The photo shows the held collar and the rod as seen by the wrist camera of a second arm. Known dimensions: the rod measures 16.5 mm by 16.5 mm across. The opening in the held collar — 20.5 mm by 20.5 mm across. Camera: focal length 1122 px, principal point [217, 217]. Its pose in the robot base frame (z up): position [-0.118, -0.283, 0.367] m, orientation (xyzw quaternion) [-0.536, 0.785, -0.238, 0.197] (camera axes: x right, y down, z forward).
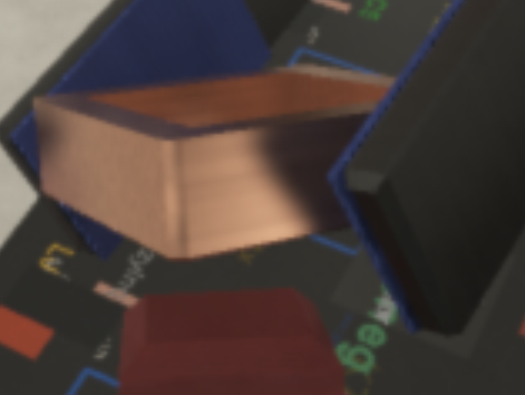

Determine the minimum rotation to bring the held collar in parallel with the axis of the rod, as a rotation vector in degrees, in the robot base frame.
[1, 1, -1]

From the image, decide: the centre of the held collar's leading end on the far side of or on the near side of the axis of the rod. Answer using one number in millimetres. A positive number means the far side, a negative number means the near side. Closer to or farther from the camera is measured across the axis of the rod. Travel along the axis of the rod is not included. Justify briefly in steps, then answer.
Leading end at [253, 195], rod at [224, 313]
Gap along the axis ≈ 8.3 mm
Pushed straight on, it lands at [256, 291]
Its miss has a component of 20.6 px to the far side
Scale that way ≈ 3.6 px/mm
Offset = 20.6 / 3.6 = 5.7 mm
=> +5.7

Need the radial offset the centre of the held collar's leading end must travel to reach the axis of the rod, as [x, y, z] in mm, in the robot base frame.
[-3.2, 3.9, 3.8]

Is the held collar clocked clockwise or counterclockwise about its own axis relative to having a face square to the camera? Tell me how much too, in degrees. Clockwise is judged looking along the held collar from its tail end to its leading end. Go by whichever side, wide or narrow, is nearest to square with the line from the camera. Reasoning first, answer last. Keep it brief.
Across its leading end, its midline runs from [96, 223] to [391, 171]
Square to the camera, that would run from [86, 204] to [423, 187]
So it's rolled about 29° counterclockwise
=> 29° counterclockwise

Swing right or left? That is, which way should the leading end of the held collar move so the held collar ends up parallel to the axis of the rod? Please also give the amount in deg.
1° left

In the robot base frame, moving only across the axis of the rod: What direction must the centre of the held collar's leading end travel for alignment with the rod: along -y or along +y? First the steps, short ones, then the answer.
Move right ≈ -2.7 mm, along [-0.33, -0.94, -0.02]
Move to the far side ≈ -5.7 mm, along [0.71, -0.24, -0.66]
y: -2.7 × -0.94 + -5.7 × -0.24 = 3.9 mm
=> +y

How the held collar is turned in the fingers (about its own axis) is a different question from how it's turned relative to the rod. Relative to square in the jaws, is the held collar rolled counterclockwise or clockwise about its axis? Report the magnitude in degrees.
18° clockwise

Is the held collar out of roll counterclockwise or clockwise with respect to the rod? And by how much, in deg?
24° counterclockwise
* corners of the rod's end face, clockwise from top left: [146, 294], [292, 287], [312, 334], [144, 343]
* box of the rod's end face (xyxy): [144, 287, 312, 343]
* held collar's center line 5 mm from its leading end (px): [250, 136]
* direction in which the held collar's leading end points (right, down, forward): [0.06, 0.97, 0.25]
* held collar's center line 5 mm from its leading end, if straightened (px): [252, 135]
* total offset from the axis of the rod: 6.3 mm
